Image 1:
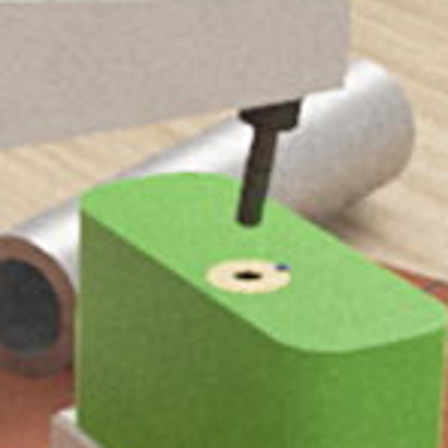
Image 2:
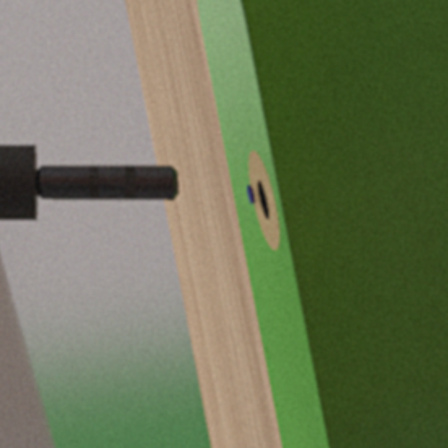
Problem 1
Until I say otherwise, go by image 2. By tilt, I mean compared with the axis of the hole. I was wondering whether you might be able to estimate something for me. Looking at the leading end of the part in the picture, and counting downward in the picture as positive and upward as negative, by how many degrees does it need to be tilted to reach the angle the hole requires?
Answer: -9°
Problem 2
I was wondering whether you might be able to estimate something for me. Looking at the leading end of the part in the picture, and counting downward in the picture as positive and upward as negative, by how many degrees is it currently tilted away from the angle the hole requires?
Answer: +9°
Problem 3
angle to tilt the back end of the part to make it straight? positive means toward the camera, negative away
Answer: +3°
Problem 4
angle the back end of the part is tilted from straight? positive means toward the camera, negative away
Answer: -3°
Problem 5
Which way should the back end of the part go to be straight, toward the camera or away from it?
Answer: Toward the camera, by 3°.
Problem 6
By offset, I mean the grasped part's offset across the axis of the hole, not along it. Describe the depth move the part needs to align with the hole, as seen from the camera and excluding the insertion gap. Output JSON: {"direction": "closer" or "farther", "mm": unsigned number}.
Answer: {"direction": "farther", "mm": 3}
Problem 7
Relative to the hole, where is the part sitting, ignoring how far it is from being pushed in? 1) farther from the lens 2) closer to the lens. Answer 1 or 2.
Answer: 2
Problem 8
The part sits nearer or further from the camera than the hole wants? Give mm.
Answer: Nearer, 3 mm.
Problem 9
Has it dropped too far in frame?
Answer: No
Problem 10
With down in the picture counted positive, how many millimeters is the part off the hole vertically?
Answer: -3 mm
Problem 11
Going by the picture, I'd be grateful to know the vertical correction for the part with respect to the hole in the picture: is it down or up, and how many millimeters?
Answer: Down, 3 mm
